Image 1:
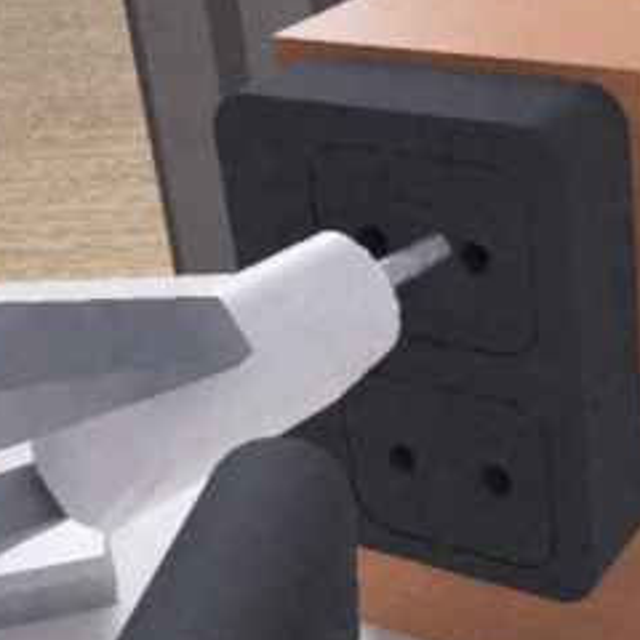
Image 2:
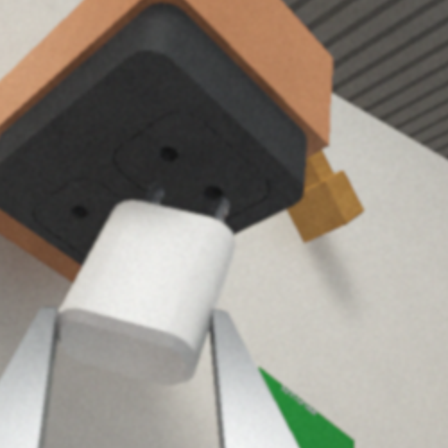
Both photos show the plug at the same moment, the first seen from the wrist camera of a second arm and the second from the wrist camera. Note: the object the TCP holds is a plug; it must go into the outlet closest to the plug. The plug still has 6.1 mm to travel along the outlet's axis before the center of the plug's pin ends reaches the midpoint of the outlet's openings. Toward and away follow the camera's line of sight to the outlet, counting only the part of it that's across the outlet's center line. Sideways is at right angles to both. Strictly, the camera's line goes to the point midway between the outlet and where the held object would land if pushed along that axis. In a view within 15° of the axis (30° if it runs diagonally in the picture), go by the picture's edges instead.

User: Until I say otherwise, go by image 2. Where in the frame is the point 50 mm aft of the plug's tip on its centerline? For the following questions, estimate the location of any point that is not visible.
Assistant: [135, 322]
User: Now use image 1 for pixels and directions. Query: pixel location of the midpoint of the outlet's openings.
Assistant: [421, 250]
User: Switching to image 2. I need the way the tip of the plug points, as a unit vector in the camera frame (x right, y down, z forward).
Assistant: [0.31, -0.67, 0.67]
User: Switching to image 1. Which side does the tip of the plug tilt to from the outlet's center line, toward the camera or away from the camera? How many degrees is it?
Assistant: toward, 8.1°
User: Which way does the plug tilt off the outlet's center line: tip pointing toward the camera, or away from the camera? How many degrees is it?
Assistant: toward, 8.1°
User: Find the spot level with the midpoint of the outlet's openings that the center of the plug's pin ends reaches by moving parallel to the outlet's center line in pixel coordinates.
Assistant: [432, 258]
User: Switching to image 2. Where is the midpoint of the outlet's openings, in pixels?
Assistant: [191, 174]
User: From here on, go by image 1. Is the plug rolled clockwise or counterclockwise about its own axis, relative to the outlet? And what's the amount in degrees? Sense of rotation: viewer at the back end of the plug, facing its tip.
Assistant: counterclockwise, 43.0°
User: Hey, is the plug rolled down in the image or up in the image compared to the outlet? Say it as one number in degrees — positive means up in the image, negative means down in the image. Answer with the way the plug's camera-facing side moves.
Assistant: 43.0
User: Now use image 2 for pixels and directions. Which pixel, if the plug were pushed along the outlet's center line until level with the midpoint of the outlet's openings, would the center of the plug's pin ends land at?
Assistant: [193, 180]
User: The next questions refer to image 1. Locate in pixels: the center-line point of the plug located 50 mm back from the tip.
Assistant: [150, 416]
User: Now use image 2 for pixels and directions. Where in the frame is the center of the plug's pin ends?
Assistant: [190, 195]
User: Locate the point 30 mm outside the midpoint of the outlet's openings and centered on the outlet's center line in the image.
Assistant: [175, 254]
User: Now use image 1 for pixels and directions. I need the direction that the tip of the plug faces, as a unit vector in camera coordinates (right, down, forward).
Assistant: [0.62, -0.35, 0.70]
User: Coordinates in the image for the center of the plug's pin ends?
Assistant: [411, 274]
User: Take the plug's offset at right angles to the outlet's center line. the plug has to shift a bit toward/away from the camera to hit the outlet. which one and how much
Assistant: away, 0.8 mm
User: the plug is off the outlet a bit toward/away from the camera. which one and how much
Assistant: toward, 0.8 mm
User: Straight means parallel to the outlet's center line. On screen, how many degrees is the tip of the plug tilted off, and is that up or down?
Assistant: 6.6°, down
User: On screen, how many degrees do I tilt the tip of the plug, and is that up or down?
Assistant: 6.6°, up
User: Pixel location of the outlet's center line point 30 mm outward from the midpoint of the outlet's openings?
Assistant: [308, 334]
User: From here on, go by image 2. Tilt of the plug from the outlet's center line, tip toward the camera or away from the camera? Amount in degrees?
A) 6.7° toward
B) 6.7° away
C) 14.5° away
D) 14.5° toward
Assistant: B
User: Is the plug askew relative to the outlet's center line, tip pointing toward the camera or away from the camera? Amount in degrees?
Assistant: away, 6.7°
